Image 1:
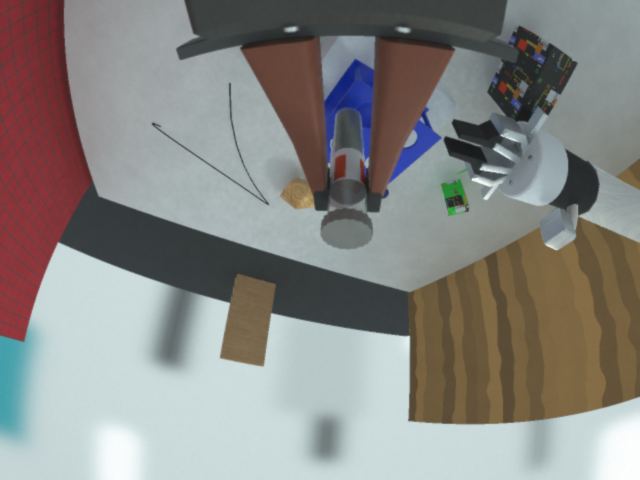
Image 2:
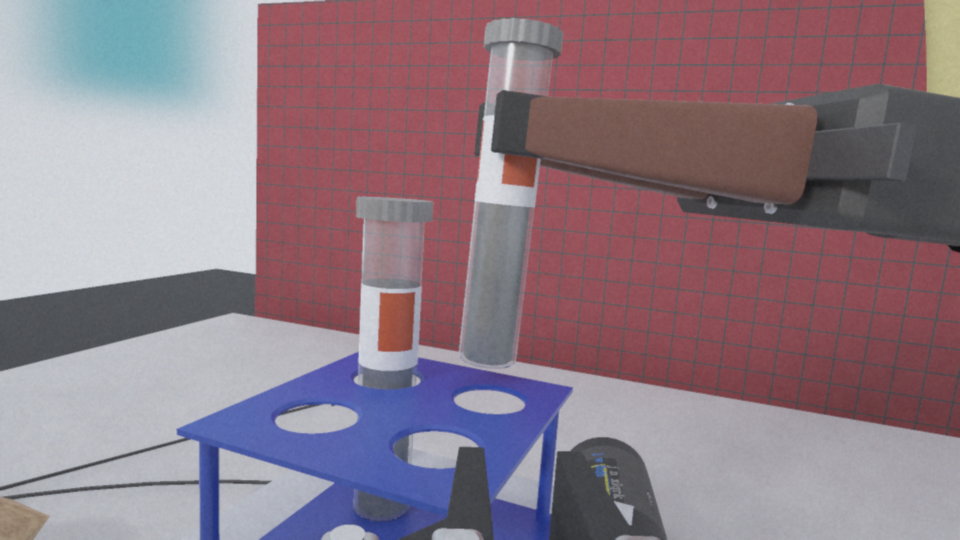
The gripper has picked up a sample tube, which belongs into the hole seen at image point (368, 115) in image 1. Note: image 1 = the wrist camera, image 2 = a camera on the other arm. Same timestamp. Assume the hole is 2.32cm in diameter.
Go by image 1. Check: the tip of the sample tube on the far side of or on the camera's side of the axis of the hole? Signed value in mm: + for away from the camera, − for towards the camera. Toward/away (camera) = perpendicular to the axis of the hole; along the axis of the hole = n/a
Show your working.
Image 1: tip at (348, 117), hole at (368, 115)
Image 2: tip at (486, 360), hole at (489, 398)
Let g be the gap along the axis, d the offset away from image 1's camera, and s the offset to the right in image 1
s ≈ -16.1 mm
In image 1 it looks 0.2 mm out along the axis: 0.52 g + 0.85 d + 0.06 s = 0.2
In image 2 it looks 12.8 mm out along the axis: 0.93 g - 0.11 d - 0.34 s = 12.8
Solving: g = 7.5 mm, d = -3.2 mm
Answer: -3.2

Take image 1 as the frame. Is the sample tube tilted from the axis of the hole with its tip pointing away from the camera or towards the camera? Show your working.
Tip at (348, 117)
50 mm back along its center line: (348, 156)
If it were straight, that would be at (348, 158)
The difference has a component of 2.5 px towards the camera
At about 1.19 px/mm, that's 2.5 / 1.19 = 2.1 mm
Its tail end leans asin(2.1 / 50) = 2° that way, so its tip points away from the camera
Answer: away
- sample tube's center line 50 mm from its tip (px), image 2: (503, 218)
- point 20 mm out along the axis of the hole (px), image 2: (494, 338)
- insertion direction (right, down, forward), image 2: [-0.07, 0.99, 0.15]
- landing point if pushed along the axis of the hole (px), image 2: (485, 380)
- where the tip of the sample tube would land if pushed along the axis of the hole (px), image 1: (348, 113)

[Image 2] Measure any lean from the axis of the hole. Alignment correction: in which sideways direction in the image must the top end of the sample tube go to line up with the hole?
Left

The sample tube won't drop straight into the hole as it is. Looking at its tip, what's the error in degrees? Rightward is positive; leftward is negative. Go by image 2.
-2°
